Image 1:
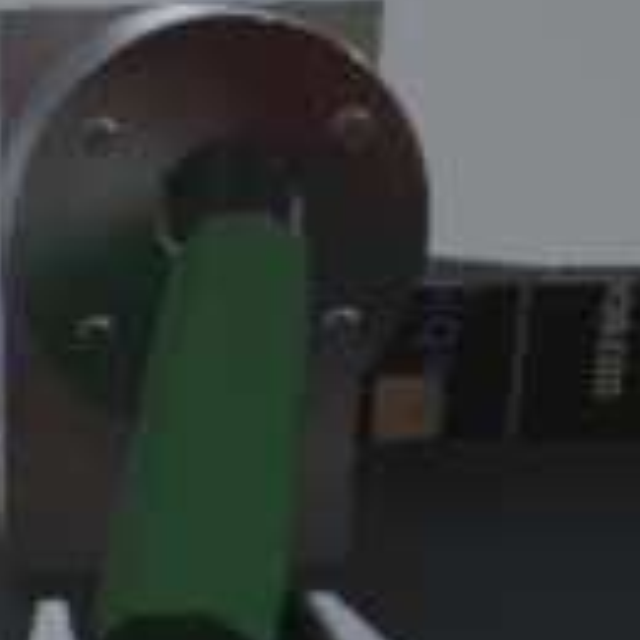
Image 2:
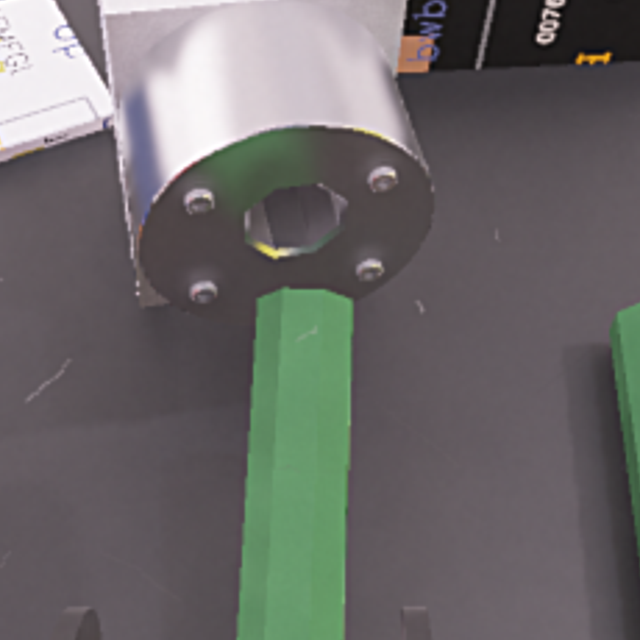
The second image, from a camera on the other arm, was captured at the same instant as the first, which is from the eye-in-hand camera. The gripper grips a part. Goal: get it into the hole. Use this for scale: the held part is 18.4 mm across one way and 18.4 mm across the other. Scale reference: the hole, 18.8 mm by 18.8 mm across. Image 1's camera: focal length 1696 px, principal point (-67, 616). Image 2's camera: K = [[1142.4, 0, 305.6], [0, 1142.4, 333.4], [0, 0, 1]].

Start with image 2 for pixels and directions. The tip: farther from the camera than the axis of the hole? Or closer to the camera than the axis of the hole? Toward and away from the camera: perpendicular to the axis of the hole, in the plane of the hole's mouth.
farther

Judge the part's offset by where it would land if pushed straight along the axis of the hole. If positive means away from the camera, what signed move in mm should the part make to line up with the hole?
-7.0 mm

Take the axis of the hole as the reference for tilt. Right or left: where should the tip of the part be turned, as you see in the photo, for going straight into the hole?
left

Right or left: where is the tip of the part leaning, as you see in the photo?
right

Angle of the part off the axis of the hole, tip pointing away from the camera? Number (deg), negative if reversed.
-14

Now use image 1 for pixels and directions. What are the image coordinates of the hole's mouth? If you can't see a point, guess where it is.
(230, 205)

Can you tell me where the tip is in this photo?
(242, 276)

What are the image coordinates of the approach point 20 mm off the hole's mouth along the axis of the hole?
(255, 226)

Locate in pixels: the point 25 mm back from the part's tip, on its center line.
(228, 366)

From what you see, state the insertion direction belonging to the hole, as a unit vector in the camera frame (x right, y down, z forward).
[-0.01, -0.37, 0.93]

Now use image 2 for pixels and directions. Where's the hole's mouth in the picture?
(295, 221)

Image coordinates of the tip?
(306, 306)

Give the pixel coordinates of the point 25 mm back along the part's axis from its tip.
(300, 429)

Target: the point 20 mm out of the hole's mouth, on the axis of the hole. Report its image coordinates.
(316, 300)

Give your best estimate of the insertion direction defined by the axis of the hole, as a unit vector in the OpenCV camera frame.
[-0.20, -0.80, 0.56]

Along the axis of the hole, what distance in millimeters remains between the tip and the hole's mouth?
15.7 mm

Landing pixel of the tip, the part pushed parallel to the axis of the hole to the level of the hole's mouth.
(290, 245)

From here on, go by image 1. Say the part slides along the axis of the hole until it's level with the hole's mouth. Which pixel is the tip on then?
(223, 256)

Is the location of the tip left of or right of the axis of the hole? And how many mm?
0.5 mm left
